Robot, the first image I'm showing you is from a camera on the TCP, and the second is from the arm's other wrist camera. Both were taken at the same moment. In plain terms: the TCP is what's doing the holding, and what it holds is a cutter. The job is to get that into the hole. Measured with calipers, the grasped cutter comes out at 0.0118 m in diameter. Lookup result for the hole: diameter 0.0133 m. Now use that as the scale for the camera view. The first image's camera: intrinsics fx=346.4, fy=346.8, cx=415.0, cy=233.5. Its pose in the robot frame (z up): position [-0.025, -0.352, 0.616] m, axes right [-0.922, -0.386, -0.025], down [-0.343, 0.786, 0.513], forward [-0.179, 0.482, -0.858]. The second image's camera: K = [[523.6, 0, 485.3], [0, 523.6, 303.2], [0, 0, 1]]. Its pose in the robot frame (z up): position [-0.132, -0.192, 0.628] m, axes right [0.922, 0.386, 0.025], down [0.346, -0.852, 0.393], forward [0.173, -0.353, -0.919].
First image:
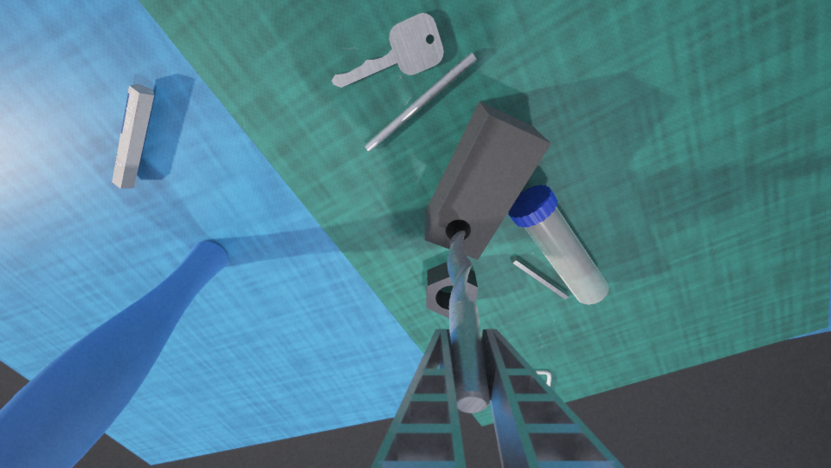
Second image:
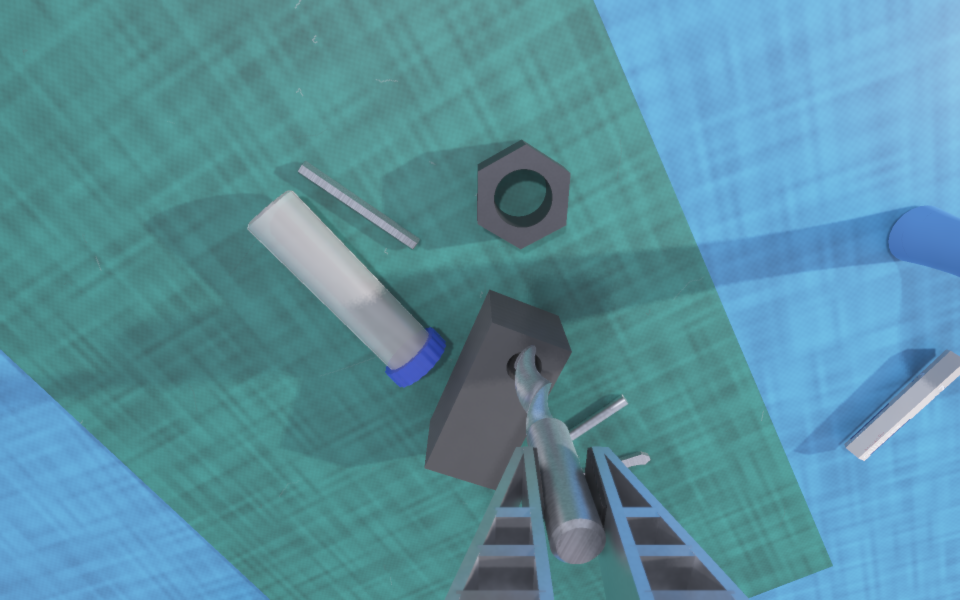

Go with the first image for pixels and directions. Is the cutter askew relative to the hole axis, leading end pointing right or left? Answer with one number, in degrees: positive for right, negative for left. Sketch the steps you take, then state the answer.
Leading end at (457, 238)
50 mm back along its center line: (463, 309)
If it were straight, that would be at (467, 303)
The difference has a component of 4.7 px left
At about 2.47 px/mm, that's 4.7 / 2.47 = 1.9 mm
Its tail end leans asin(1.9 / 50) = 2° that way, so its leading end points right
So: 2

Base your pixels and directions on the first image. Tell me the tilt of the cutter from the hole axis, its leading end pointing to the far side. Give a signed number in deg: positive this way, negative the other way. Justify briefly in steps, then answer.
If it were straight, the cutter would be seen about 32° from end-on
It's seen about 36° from end-on
Its tail end leans 36 - 32 = 4° to the far side, so its leading end points to the near side
So: -4

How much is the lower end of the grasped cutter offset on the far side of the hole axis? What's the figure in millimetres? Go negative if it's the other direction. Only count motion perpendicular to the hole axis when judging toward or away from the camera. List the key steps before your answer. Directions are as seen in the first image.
The first image: leading end at (457, 238), hole at (458, 230)
The second image: leading end at (525, 357), hole at (524, 367)
Let g be the gap along the axis, d the offset away from the first image's camera, and s the offset to the right in the first image
s ≈ -1.0 mm
In the first image it looks 3.9 mm out along the axis: 0.51 g + 0.86 d = 3.9
In the second image it looks -3.3 mm out along the axis: 0.51 g - 0.86 d + 0.01 s = -3.3
Solving: g = 0.6 mm, d = 4.2 mm
So: 4.2

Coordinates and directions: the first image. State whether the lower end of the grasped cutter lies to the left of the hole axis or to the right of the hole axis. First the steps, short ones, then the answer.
Leading end at (457, 238), hole at (458, 230)
Gap along the axis ≈ 0.6 mm
Pushed straight in, it lands at (457, 237)
Its miss has a component of 2.0 px left
Scale that way ≈ 1.92 px/mm
Offset = 2.0 / 1.92 = 1.0 mm
So: Left
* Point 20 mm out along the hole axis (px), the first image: (461, 252)
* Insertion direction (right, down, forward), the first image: [0.02, -0.51, 0.86]
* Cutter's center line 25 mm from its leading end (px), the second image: (534, 390)
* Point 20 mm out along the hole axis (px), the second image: (529, 397)
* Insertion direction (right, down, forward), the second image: [-0.02, -0.39, 0.92]
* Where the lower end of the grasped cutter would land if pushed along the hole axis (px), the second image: (525, 357)

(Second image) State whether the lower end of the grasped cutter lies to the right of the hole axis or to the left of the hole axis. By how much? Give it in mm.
1.0 mm right

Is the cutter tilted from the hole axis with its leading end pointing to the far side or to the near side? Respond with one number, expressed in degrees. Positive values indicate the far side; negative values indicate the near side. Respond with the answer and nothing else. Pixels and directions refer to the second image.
4
